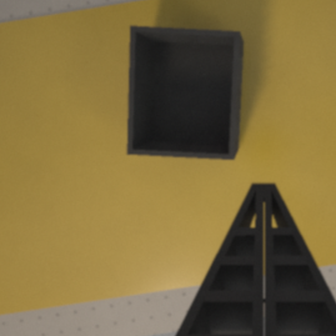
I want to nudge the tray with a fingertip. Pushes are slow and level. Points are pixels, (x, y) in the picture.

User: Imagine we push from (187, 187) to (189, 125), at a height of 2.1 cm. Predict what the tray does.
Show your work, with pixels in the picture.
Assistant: In the picture, it goes mostly up.
The center of mass is at (191, 93).
The push's line passes through the center of mass.
Pushing up, through the center of mass, slides it with almost no turn.
Answer: It slides along with almost no turn.
